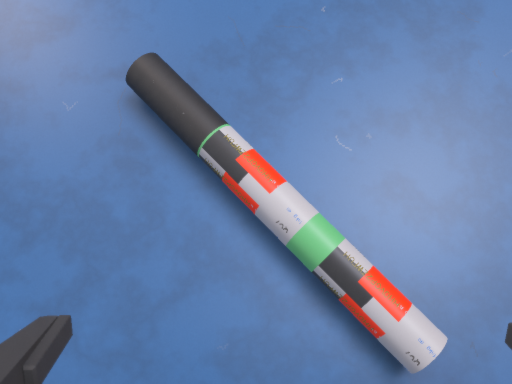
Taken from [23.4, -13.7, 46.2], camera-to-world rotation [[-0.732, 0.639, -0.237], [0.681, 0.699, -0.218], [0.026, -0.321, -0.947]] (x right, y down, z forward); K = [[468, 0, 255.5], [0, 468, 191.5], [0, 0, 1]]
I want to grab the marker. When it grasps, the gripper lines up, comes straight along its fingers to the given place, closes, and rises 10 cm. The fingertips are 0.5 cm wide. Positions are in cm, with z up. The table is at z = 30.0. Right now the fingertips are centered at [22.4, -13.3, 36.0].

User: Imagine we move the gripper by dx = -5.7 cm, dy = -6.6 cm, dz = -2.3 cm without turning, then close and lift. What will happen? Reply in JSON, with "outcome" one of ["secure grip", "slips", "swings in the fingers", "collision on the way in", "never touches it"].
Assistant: {"outcome": "never touches it"}

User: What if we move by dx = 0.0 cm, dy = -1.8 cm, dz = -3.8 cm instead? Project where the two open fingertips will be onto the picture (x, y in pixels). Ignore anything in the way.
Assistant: [81, 284] and [388, 290]
